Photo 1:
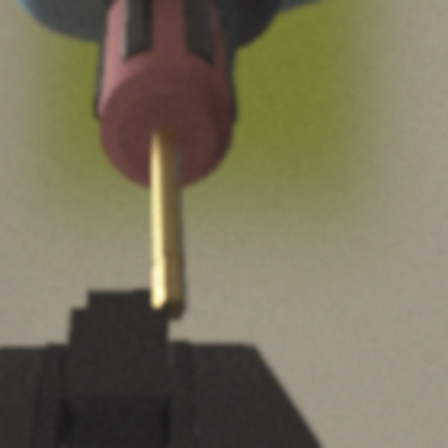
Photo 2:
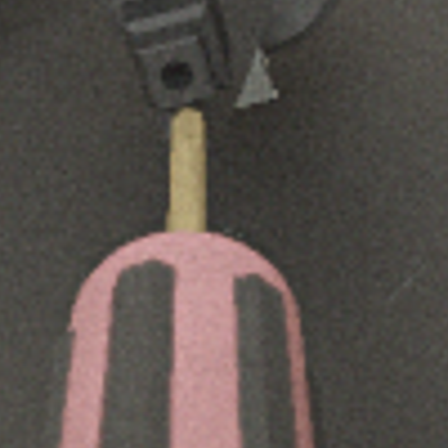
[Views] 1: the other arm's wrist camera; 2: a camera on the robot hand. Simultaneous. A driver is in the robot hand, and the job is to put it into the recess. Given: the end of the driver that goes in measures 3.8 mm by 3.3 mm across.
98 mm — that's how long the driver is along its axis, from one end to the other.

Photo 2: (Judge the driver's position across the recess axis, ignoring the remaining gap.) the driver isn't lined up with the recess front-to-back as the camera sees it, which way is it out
back, away from the camera
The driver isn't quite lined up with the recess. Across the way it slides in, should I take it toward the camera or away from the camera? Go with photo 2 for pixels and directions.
toward
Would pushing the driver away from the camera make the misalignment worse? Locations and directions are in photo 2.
Yes
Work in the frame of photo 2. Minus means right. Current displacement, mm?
-1.5 mm
